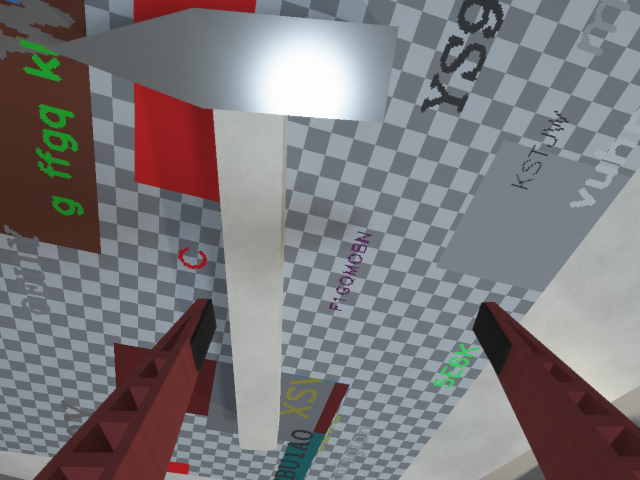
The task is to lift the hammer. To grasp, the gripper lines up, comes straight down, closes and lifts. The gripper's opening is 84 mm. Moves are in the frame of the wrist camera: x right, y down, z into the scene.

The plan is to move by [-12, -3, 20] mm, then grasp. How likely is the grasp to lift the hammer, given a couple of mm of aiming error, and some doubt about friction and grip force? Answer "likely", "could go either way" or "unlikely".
unlikely

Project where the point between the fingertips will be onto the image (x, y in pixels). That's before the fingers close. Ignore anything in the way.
[310, 294]

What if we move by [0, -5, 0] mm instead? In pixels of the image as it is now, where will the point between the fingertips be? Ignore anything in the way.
[346, 297]

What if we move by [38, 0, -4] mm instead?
[471, 317]

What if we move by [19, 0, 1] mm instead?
[403, 313]

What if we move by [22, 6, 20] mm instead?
[399, 317]

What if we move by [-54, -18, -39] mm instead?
[94, 270]

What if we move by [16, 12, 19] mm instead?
[385, 335]

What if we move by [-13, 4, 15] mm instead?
[307, 316]
